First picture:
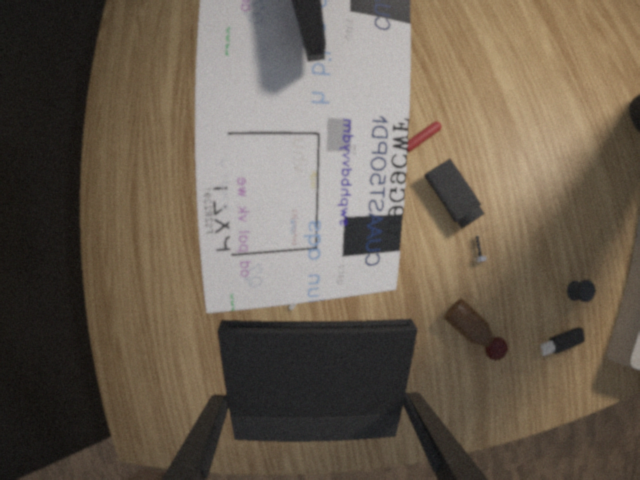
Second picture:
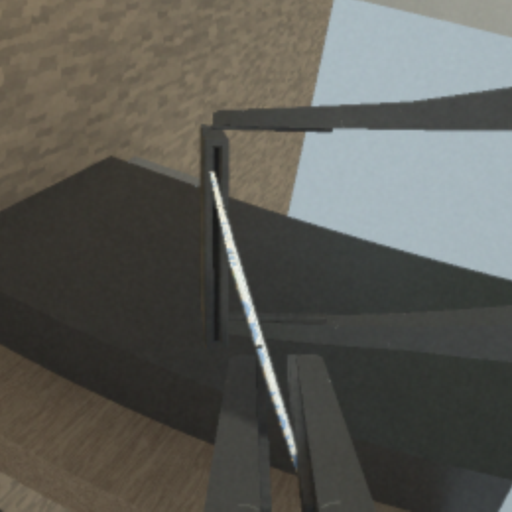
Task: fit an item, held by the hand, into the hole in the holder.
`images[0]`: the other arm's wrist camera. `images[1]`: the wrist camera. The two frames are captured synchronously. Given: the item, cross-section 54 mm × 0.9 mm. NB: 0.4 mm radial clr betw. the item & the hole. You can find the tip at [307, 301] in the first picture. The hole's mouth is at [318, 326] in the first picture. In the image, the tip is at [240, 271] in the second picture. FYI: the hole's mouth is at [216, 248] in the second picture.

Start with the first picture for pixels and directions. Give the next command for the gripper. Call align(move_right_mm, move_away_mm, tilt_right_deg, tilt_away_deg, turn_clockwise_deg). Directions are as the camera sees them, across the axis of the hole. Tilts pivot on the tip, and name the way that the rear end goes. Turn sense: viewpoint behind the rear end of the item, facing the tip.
align(3.1, 5.8, 0, 0, 16)
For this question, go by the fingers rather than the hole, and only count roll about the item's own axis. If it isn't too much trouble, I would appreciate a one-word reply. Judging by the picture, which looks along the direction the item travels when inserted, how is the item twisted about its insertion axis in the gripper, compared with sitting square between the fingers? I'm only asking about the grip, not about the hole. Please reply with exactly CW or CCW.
CCW
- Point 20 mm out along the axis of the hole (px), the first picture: [320, 263]
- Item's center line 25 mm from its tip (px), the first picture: [309, 210]
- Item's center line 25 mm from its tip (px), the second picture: [249, 302]
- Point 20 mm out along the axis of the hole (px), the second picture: [220, 268]
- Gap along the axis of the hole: 11 mm
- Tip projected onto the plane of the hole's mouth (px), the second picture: [237, 259]
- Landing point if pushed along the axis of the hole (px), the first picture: [307, 336]
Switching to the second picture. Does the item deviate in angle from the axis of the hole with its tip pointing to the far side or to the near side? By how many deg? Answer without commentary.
0°
